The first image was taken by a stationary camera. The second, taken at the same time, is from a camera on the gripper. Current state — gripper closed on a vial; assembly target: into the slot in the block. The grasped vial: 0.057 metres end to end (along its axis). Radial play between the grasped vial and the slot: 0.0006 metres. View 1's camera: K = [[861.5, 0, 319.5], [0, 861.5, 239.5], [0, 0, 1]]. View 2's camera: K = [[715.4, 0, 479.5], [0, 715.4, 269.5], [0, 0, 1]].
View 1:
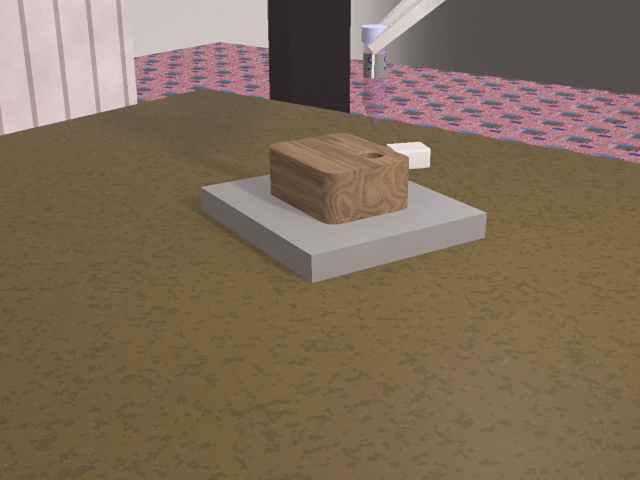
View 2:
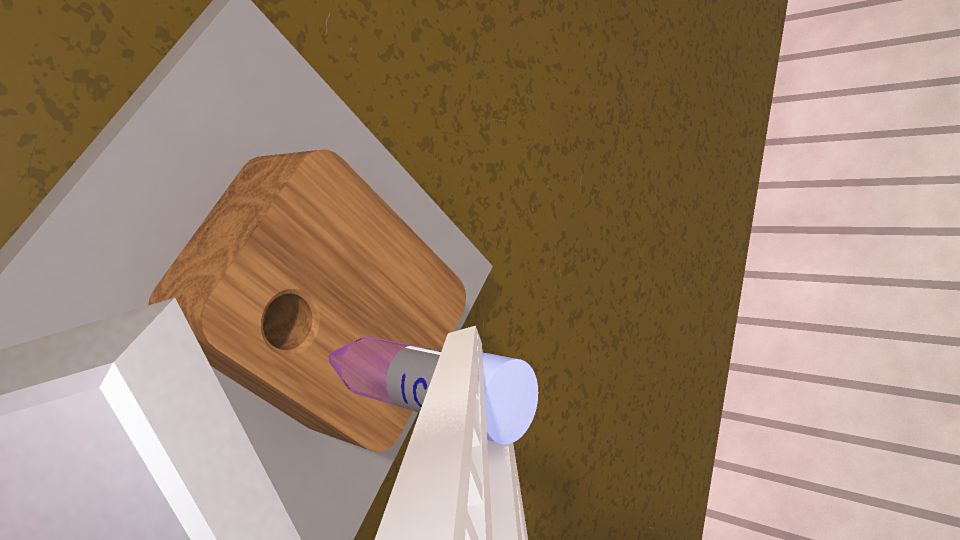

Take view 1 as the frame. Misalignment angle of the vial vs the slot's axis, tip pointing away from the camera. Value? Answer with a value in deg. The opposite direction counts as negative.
-1

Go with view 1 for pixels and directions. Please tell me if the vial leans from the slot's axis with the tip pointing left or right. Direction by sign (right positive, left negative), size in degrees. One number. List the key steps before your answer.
Tip at (373, 122)
50 mm back along its center line: (375, 39)
If it were straight, that would be at (375, 39)
The difference has a component of 0.3 px left
At about 1.71 px/mm, that's 0.3 / 1.71 = 0.2 mm
Its rear end leans asin(0.2 / 50) = 0° that way
So: 0

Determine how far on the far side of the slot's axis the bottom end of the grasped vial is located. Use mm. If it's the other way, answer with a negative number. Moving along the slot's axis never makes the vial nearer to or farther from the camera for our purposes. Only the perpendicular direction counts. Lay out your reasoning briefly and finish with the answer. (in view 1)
View 1: tip at (373, 122), slot at (371, 153)
View 2: tip at (334, 357), slot at (291, 322)
Let g be the gap along the axis, d the offset away from view 1's camera, and s the offset to the right in view 1
s ≈ 1.2 mm
In view 1 it looks 18.9 mm out along the axis: 0.96 g + 0.27 d = 18.9
In view 2 it looks 6.7 mm across the axis (down is positive): 0.86 d + 0.52 s = 6.7
Solving: g = 17.7 mm, d = 7.1 mm
So: +7.1

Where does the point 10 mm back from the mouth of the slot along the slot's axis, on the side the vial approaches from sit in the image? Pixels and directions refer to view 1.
(371, 137)

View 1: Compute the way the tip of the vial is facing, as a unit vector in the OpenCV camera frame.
[0.00, 0.94, 0.35]

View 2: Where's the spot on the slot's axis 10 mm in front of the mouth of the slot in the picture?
(313, 326)

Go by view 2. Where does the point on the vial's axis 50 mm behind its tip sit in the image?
(483, 394)

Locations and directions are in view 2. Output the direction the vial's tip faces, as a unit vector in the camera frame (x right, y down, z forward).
[-0.74, -0.06, 0.67]

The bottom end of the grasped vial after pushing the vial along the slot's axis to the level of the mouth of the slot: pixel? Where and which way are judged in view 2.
(294, 348)

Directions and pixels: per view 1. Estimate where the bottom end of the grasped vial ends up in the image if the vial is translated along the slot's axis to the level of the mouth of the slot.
(373, 150)

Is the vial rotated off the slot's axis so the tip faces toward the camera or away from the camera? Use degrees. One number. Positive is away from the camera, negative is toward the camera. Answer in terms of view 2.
-1

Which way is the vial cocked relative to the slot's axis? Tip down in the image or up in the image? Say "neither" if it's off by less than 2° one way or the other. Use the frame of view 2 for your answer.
neither

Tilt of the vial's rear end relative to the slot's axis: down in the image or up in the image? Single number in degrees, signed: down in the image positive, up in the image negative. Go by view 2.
+1
